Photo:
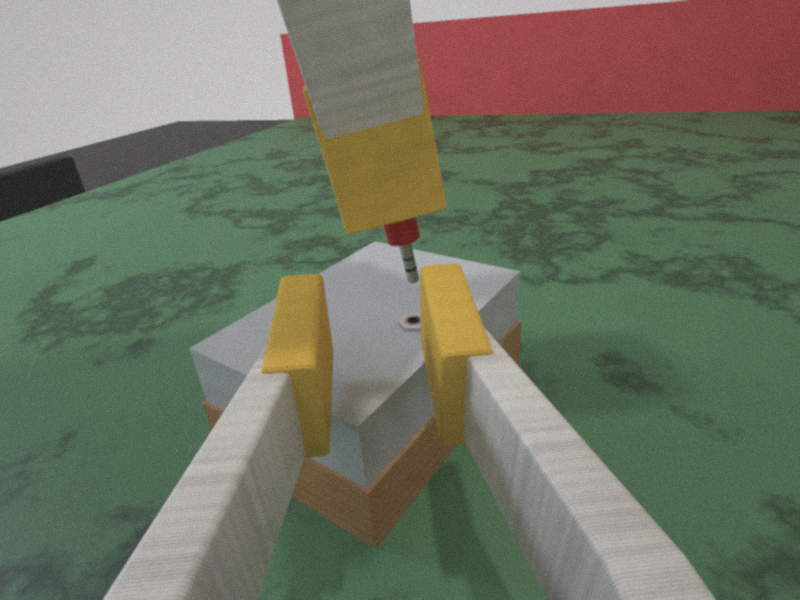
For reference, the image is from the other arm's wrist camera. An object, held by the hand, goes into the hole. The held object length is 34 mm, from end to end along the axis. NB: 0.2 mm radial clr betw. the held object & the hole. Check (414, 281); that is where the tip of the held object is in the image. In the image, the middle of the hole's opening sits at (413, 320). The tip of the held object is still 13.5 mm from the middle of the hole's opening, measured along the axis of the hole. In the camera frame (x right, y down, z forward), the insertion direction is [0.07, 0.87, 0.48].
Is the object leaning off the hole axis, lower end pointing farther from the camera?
Yes
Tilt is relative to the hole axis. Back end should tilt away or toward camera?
away
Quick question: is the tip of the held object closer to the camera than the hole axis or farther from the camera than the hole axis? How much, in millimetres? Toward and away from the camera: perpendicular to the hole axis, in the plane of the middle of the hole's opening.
1 mm closer
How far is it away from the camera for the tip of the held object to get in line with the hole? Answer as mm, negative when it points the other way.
+1
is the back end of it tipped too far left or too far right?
left
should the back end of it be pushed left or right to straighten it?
right
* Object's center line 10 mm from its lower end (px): (406, 251)
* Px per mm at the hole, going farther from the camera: 1.7
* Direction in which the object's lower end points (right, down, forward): [0.22, 0.83, 0.52]
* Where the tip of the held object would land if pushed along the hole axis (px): (416, 321)
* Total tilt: 9°
